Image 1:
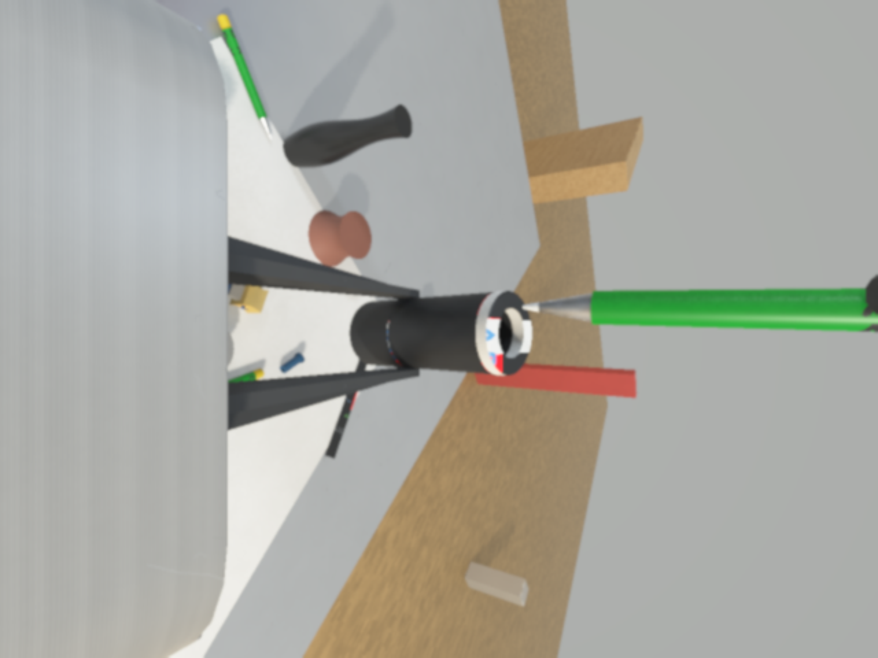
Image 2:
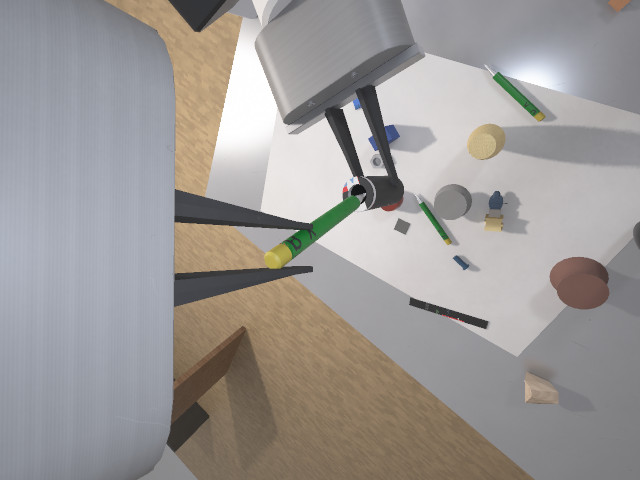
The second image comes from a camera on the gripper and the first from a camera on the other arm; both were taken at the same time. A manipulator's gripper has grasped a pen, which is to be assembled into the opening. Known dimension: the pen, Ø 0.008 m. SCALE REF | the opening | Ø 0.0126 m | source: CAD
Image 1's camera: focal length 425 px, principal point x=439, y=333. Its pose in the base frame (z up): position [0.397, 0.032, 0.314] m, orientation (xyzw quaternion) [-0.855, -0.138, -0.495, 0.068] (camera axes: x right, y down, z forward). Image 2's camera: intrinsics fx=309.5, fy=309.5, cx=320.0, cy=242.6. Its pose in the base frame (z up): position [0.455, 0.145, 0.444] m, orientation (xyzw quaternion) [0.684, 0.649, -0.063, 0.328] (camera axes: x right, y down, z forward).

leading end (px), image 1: x=523, y=306
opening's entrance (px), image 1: x=511, y=333
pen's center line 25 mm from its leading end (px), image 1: x=631, y=307
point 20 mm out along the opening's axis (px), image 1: x=589, y=333
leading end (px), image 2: x=365, y=193
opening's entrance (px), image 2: x=357, y=194
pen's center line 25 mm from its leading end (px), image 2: x=346, y=207
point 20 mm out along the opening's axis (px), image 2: x=340, y=196
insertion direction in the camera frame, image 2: [0.56, -0.19, 0.81]
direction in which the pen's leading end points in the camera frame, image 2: [0.51, -0.41, 0.76]
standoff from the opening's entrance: 2.4 mm
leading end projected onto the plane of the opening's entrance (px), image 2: x=367, y=193
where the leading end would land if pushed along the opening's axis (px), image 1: x=514, y=307
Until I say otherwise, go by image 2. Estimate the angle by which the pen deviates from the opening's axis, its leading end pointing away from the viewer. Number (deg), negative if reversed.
1
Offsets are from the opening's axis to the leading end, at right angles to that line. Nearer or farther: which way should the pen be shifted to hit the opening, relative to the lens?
Farther
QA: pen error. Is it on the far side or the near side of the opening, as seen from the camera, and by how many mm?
Near side, 6.8 mm
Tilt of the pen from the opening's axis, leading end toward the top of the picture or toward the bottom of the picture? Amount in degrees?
13° up
